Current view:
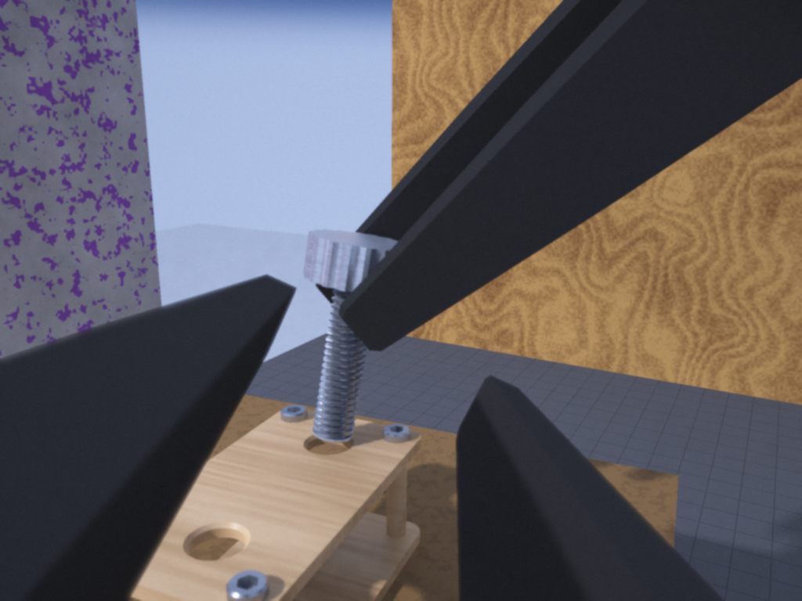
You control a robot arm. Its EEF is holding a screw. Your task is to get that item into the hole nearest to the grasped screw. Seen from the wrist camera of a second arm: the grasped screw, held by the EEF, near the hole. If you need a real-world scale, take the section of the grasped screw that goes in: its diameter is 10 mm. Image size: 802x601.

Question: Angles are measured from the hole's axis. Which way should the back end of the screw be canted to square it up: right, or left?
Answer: It should be canted left.
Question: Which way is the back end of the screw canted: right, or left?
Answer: It's canted right.
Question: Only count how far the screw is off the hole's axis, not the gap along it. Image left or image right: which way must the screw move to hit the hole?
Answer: Image left
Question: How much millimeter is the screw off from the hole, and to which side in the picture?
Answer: 0.9 mm to the right
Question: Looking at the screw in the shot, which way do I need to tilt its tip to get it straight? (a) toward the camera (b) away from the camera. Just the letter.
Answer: b
